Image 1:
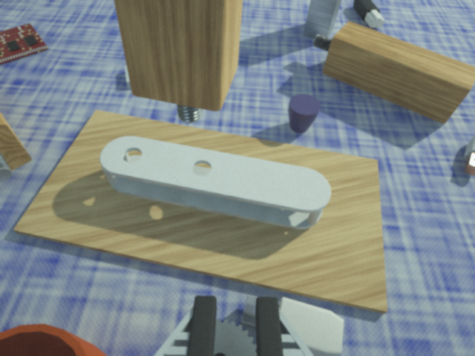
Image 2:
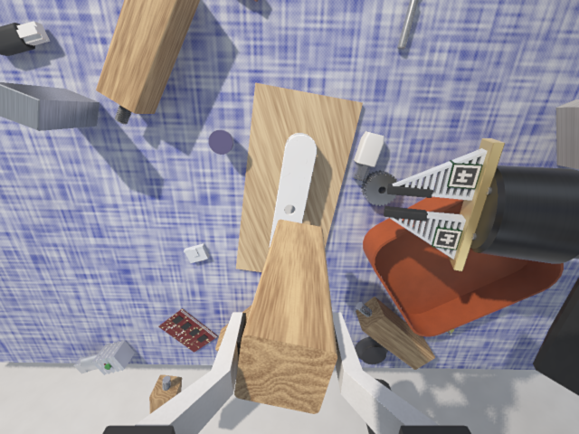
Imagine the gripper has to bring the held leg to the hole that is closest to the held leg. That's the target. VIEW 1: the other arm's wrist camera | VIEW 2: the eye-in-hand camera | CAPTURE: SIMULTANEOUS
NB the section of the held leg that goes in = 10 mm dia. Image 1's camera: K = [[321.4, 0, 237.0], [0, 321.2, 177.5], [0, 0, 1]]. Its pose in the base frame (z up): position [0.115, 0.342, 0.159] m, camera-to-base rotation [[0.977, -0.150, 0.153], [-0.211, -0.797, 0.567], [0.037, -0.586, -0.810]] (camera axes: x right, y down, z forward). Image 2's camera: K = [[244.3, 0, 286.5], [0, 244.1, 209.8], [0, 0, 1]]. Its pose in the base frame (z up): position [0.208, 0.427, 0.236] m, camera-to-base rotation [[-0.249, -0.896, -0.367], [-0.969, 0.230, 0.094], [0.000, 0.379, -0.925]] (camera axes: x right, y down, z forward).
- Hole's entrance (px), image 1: (201, 167)
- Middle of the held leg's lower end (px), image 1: (189, 115)
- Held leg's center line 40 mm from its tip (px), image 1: (185, 15)
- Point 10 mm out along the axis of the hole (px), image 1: (200, 155)
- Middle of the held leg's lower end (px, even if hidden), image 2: (297, 232)
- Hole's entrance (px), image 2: (289, 209)
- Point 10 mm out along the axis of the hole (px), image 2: (289, 214)
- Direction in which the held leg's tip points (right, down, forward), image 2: [0.09, -0.34, 0.94]
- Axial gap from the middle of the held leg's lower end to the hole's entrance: 42 mm
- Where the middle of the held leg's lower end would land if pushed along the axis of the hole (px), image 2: (295, 211)
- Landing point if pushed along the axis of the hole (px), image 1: (196, 176)
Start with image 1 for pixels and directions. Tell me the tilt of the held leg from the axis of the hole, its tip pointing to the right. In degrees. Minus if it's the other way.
-3
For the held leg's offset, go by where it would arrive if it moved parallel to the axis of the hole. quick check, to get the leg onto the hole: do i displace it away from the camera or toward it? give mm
away from the camera, 5 mm
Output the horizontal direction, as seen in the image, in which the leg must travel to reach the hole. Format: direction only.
right
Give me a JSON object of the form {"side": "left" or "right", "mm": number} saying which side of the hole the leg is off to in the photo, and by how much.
{"side": "left", "mm": 3}
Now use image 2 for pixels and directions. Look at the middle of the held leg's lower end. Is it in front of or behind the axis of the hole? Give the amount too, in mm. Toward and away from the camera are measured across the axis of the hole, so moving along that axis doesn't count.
Behind, 2 mm
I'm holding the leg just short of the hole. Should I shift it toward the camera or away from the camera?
I should shift it toward the camera.
